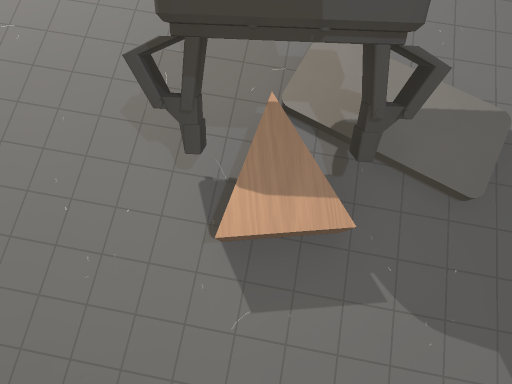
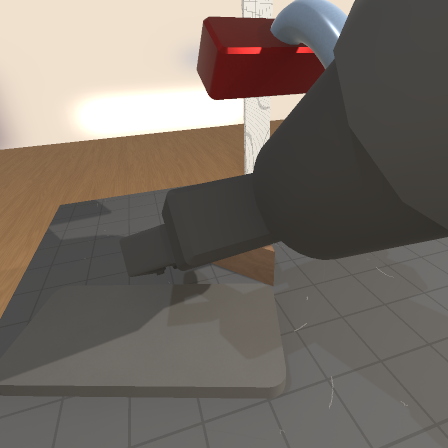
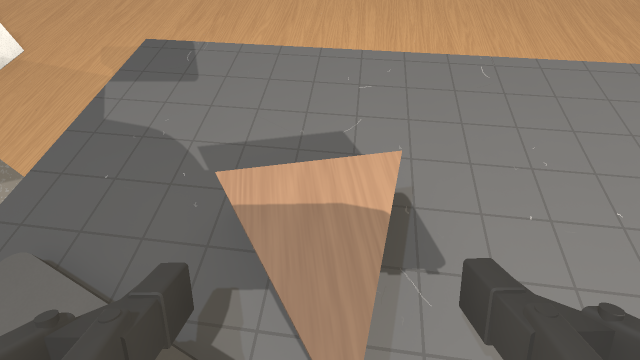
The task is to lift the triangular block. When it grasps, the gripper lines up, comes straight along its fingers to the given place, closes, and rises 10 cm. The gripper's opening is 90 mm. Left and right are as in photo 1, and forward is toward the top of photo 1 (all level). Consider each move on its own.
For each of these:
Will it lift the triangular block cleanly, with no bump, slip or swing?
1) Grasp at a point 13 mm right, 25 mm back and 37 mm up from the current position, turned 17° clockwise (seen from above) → No
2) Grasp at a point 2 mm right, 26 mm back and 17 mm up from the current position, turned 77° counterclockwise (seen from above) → No
